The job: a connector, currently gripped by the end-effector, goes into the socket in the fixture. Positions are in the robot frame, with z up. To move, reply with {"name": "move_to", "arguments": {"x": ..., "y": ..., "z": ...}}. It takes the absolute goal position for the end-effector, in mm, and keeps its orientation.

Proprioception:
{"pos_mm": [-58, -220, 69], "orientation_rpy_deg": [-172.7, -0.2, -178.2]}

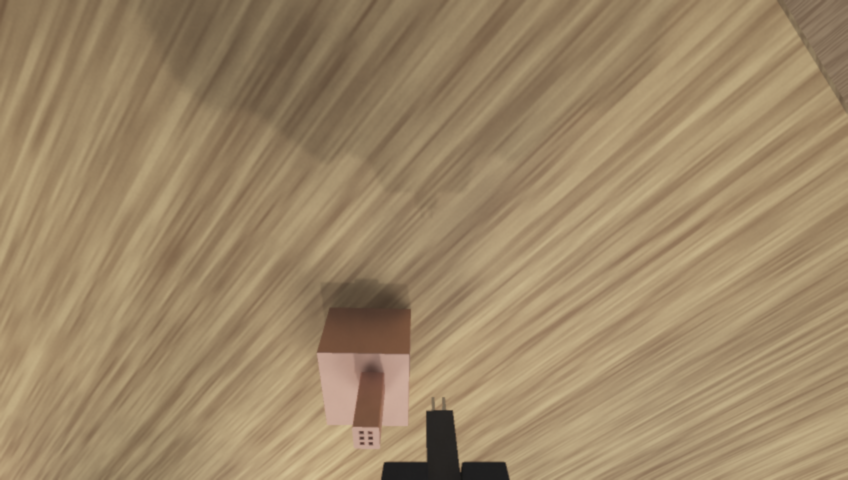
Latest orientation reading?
[-172.7, -0.2, -178.2]
